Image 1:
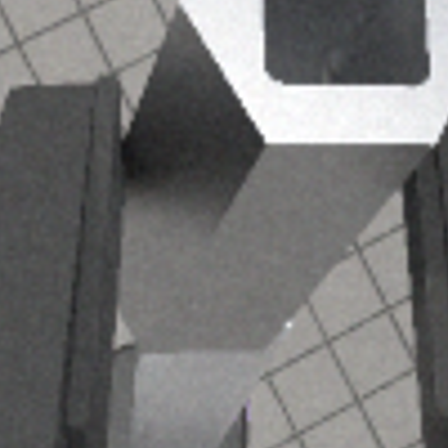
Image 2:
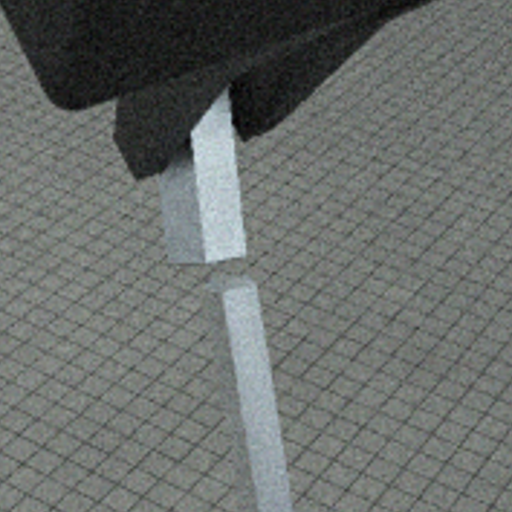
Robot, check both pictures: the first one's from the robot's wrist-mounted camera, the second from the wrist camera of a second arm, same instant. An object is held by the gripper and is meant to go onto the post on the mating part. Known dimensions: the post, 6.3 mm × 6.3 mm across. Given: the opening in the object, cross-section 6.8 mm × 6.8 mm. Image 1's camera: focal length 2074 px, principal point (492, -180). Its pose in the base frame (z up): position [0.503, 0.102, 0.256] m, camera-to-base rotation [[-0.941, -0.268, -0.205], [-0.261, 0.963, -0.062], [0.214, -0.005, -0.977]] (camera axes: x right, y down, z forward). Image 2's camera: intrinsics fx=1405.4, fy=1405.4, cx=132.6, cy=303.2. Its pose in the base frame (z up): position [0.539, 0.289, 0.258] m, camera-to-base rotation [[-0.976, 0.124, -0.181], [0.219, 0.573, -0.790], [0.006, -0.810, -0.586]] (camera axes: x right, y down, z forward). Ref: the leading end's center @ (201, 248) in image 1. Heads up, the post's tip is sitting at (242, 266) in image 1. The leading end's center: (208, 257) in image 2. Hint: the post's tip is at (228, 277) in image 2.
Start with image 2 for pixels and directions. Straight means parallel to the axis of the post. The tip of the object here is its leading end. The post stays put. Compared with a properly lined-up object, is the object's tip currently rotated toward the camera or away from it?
The tip is rotated 2° toward the camera.
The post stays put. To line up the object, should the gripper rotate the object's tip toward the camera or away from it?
Rotate the tip 2° away from the camera.
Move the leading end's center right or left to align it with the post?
Right
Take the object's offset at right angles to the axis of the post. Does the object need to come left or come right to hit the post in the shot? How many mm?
Right, 2 mm
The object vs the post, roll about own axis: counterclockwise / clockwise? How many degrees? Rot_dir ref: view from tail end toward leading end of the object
Counterclockwise, 2 deg
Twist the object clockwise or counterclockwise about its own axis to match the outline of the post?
Clockwise
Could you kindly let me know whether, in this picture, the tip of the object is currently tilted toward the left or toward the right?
The tip is tilted toward the left.
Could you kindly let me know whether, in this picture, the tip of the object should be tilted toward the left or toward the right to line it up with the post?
The tip should be tilted toward the right.
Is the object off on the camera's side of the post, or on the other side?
the camera's side
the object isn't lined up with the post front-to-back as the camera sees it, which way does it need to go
back, away from the camera
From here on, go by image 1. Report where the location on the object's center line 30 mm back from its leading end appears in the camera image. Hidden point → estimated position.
(310, 63)
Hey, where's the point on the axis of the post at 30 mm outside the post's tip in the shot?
(318, 100)
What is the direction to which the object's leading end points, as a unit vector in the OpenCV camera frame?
[-0.28, 0.44, 0.85]
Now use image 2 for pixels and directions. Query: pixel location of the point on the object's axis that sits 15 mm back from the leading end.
(196, 157)
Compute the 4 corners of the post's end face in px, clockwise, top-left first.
(205, 279), (236, 271), (251, 275), (220, 283)
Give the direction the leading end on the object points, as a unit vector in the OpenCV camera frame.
[0.12, 0.98, 0.18]
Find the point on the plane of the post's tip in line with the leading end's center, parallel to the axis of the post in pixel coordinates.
(212, 281)
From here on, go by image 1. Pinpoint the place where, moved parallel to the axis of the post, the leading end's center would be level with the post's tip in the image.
(194, 265)
